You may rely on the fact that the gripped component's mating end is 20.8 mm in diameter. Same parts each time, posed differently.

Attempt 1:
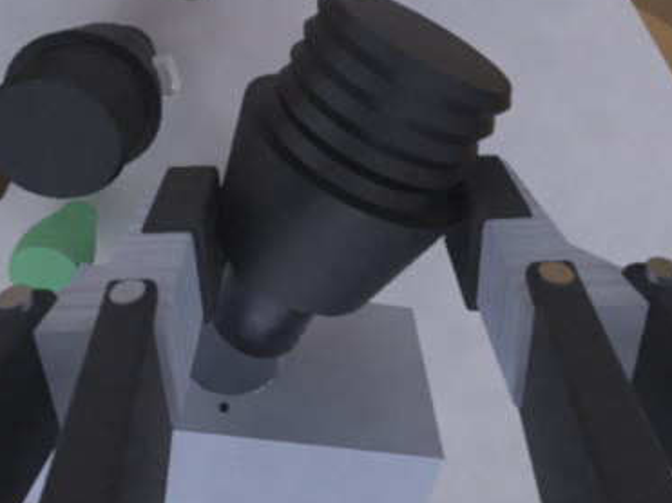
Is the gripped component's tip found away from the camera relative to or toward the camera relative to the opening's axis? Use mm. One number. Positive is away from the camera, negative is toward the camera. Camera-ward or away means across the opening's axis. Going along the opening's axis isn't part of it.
-0.2

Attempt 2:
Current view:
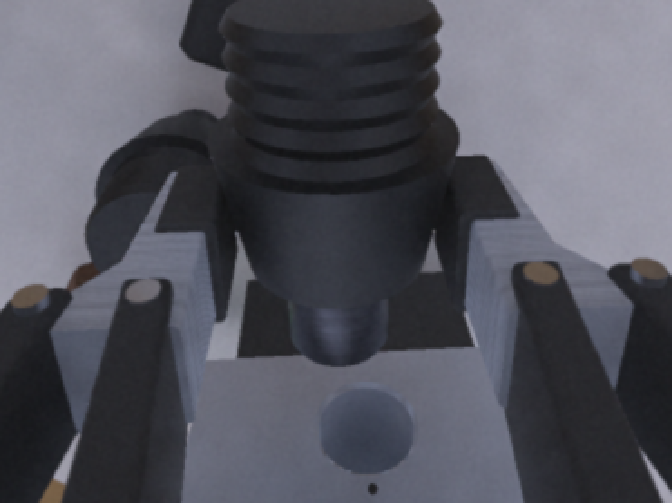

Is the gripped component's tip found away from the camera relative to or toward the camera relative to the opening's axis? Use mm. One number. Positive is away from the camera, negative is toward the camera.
3.4

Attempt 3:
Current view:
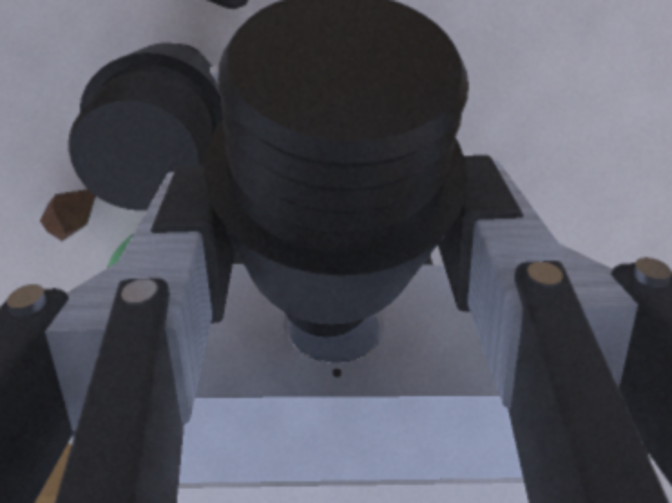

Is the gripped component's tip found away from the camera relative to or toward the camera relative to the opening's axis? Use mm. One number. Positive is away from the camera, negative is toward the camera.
0.8

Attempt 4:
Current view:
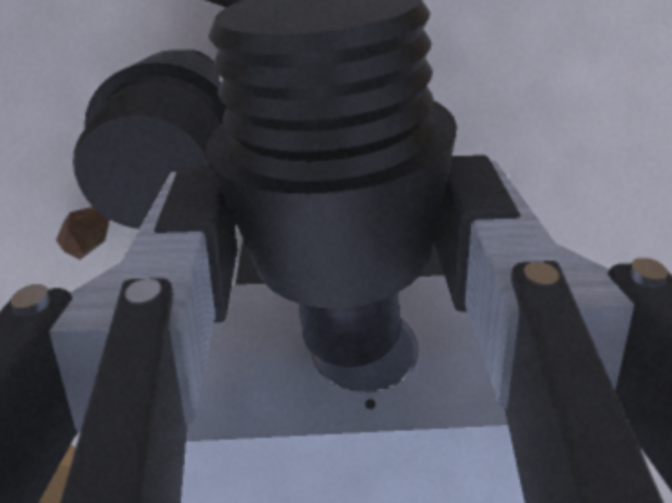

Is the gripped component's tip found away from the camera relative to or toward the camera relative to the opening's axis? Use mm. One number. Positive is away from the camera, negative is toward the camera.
0.4

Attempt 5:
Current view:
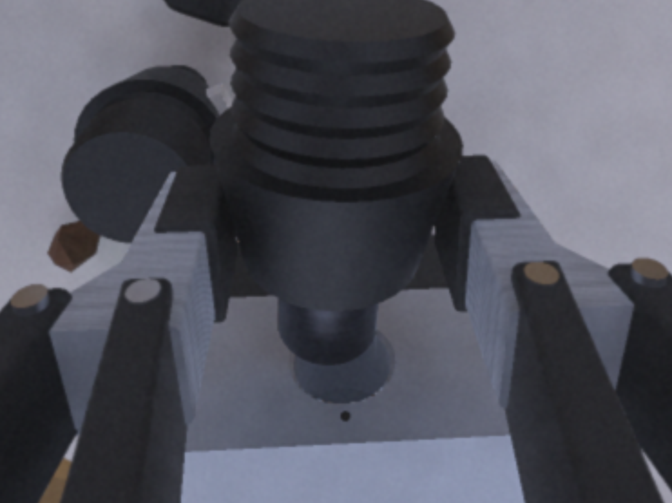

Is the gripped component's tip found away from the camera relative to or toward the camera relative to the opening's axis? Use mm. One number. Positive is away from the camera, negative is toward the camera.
0.6

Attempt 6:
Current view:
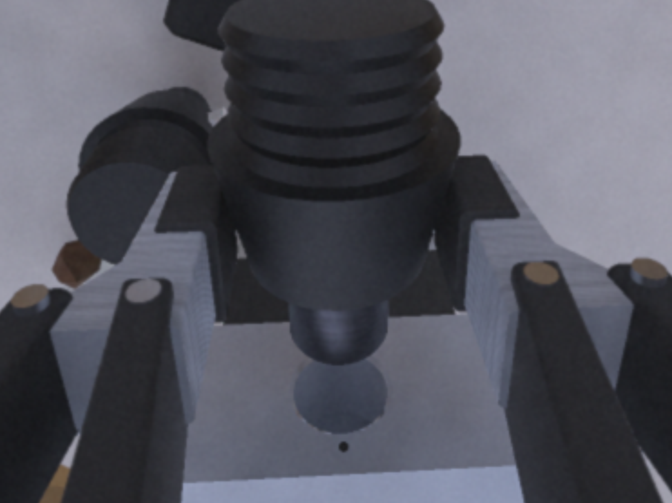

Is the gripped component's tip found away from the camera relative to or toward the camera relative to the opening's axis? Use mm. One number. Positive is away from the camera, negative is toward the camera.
0.0
